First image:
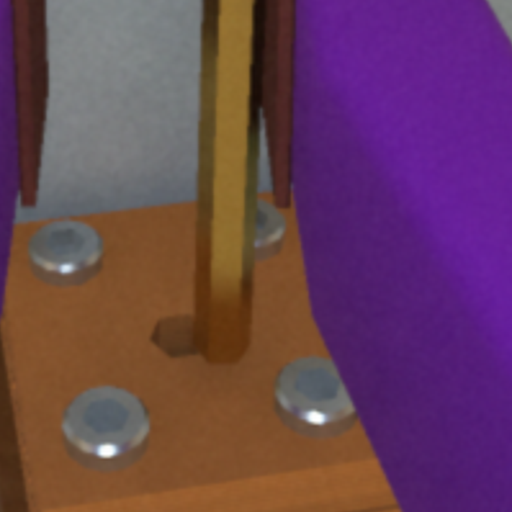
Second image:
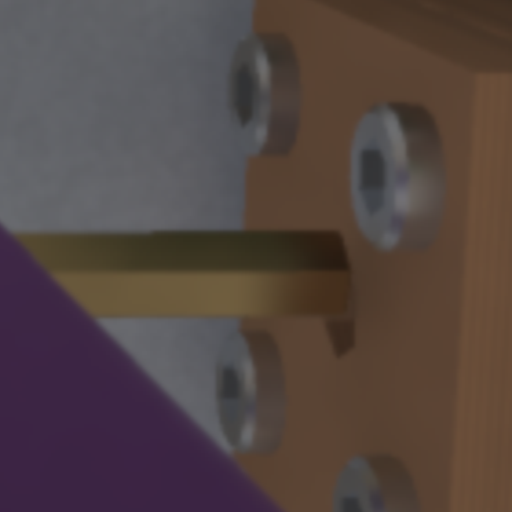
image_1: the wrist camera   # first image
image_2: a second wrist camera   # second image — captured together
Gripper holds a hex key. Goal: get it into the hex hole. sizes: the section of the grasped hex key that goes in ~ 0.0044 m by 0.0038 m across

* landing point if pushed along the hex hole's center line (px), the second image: [365, 273]
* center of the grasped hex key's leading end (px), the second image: [336, 273]
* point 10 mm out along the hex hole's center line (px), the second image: [127, 307]
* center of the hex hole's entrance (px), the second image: [339, 307]
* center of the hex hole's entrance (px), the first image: [180, 335]
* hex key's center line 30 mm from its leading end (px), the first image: [233, 15]
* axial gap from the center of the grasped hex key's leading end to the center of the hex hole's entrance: 1.3 mm
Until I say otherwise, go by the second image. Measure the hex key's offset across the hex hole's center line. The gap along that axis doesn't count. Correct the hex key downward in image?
Yes
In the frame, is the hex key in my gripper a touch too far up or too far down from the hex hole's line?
up
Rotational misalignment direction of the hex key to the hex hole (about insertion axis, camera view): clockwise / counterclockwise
clockwise
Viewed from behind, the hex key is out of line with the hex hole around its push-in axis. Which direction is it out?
Clockwise
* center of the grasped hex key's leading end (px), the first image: [221, 346]
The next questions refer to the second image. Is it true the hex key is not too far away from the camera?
Yes
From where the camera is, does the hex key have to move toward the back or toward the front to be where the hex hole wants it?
back
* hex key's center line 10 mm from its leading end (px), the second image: [119, 275]
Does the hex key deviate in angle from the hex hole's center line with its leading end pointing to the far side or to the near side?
far side
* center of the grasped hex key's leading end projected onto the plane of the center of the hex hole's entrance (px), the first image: [221, 360]
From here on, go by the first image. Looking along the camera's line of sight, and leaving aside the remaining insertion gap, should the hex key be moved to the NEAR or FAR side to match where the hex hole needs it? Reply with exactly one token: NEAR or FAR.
FAR
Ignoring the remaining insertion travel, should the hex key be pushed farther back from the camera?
Yes.
